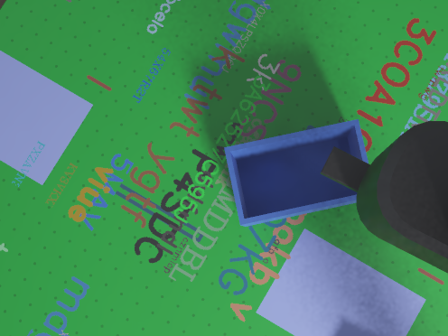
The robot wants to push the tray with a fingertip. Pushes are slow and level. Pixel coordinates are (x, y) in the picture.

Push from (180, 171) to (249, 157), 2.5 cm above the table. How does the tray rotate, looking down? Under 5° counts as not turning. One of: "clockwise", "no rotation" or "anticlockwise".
clockwise
